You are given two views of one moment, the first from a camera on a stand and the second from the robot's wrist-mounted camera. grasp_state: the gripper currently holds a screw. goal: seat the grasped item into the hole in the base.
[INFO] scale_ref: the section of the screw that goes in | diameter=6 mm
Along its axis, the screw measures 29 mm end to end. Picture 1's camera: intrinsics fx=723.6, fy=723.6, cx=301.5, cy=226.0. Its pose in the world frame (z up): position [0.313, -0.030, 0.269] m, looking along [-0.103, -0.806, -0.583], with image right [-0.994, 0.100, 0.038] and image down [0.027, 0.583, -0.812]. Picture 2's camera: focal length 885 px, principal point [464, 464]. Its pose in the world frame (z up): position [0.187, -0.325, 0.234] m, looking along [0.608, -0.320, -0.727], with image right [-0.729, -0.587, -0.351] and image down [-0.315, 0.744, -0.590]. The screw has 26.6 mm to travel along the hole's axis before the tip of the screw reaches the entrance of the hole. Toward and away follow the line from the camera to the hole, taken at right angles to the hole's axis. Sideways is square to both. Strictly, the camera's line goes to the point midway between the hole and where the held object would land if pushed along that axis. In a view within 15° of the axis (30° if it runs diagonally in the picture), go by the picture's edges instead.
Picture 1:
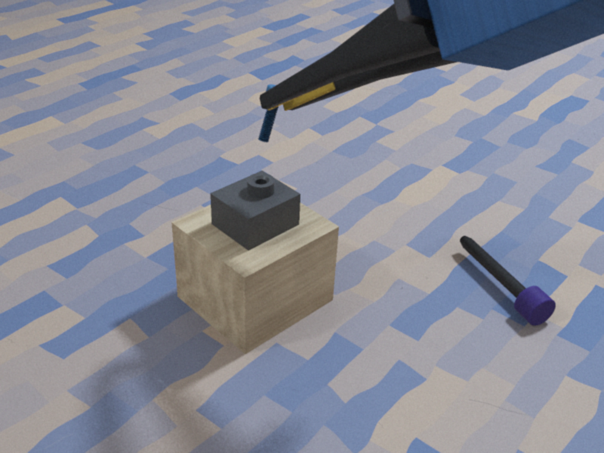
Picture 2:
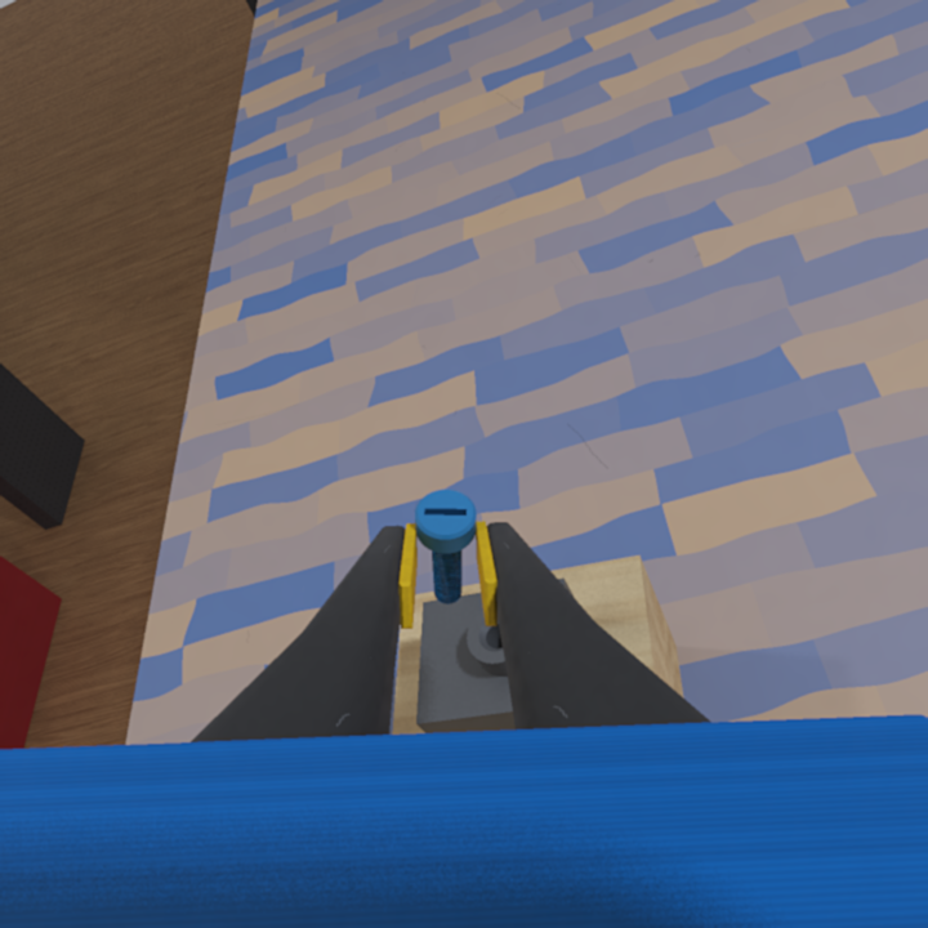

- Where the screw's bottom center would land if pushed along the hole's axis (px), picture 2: [490, 648]
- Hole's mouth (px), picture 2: [497, 633]
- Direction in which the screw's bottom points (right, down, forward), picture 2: [0.00, 0.63, 0.78]
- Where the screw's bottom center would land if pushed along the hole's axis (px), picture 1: [262, 183]
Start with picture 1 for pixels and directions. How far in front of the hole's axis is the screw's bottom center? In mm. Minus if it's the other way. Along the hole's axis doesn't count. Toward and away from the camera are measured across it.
4
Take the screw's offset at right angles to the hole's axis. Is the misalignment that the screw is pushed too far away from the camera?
No
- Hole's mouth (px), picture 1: [260, 180]
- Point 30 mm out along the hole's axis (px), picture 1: [261, 131]
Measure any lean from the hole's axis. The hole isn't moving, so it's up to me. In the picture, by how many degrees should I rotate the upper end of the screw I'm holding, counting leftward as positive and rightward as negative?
15°
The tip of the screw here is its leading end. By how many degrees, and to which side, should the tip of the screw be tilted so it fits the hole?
15° to the right
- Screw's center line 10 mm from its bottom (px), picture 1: [268, 122]
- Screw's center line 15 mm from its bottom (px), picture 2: [446, 553]
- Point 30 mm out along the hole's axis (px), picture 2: [450, 568]
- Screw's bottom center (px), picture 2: [448, 592]
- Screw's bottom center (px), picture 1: [263, 140]
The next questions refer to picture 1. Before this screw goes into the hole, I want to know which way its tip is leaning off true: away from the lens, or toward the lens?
Toward the lens
